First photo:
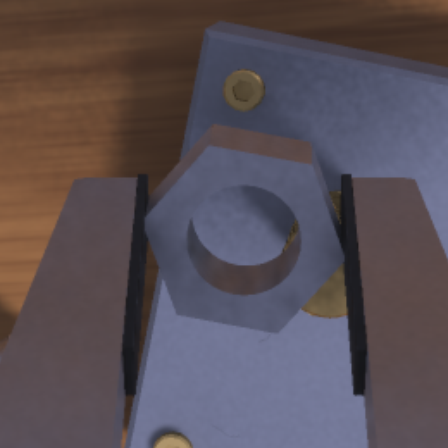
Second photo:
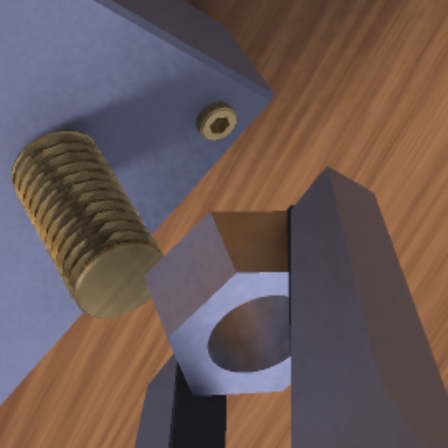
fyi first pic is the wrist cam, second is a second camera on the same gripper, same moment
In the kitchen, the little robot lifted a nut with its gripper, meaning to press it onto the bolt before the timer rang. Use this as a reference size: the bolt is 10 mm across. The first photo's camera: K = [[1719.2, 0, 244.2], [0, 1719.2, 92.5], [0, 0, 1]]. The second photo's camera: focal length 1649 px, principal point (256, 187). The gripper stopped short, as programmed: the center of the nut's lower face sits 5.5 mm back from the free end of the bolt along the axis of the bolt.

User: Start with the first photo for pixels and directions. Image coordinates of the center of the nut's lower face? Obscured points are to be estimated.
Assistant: (246, 213)
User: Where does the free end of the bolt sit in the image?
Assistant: (329, 270)
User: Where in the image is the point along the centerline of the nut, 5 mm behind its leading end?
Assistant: (244, 229)
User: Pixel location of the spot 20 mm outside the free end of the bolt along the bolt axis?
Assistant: (317, 318)
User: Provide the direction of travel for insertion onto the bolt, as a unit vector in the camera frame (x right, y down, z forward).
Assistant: [0.10, -0.10, 0.99]
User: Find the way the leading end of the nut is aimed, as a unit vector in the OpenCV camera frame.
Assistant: [0.03, -0.21, 0.98]
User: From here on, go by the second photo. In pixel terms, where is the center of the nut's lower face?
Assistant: (233, 271)
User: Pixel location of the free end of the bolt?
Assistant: (121, 283)
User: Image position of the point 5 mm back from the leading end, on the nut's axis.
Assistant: (249, 308)
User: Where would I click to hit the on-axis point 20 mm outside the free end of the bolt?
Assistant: (205, 430)
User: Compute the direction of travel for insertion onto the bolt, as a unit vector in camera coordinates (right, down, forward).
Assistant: [-0.43, -0.62, 0.66]
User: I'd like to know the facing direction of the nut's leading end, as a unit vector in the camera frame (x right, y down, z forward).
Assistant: [-0.31, -0.65, 0.69]
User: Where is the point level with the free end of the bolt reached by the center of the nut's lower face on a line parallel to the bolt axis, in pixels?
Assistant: (209, 234)
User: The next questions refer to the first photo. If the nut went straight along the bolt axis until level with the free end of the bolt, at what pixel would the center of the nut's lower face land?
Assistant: (251, 203)
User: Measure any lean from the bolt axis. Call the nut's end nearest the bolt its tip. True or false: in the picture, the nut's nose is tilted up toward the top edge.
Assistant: True
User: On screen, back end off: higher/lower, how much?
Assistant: Lower, 6°
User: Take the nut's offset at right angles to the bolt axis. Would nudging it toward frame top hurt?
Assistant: Yes
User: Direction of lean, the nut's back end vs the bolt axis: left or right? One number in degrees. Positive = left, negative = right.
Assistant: -4
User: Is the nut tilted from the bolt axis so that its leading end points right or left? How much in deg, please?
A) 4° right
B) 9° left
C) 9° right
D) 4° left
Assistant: D
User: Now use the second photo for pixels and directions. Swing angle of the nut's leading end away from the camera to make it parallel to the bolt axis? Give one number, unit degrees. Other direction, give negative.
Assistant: -3
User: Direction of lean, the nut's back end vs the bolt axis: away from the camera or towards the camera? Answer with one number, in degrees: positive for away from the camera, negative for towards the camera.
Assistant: -3
